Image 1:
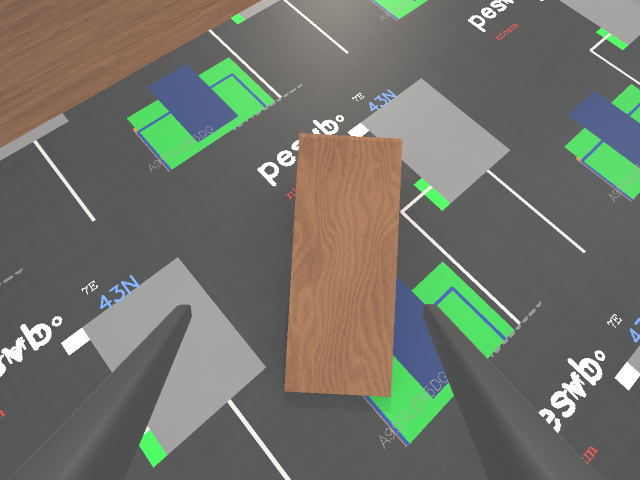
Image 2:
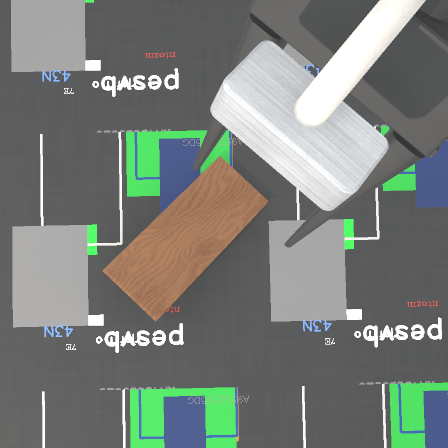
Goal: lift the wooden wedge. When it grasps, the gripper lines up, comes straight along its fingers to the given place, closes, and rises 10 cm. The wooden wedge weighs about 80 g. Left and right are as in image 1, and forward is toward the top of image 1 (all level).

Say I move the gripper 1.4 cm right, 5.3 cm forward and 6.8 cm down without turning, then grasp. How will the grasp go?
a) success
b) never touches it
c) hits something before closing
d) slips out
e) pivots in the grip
a

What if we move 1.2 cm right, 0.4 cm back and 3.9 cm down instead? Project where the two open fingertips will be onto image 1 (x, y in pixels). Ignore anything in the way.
[249, 342] and [427, 341]

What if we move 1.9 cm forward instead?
[198, 250] and [417, 251]

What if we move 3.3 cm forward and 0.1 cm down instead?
[204, 213] and [412, 215]

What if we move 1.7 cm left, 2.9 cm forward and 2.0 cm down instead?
[169, 243] and [356, 244]

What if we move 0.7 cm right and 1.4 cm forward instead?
[220, 268] and [442, 268]

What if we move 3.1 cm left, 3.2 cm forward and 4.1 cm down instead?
[154, 254] and [319, 254]

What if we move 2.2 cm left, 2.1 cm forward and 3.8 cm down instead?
[168, 277] and [339, 277]
